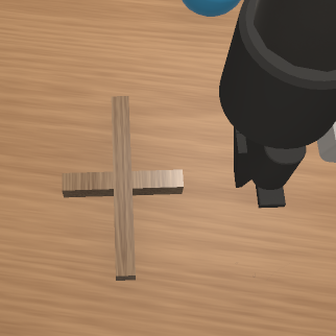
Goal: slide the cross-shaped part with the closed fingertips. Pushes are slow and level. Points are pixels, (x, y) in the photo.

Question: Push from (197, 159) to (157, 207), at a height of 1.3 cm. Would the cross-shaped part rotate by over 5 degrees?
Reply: Yes
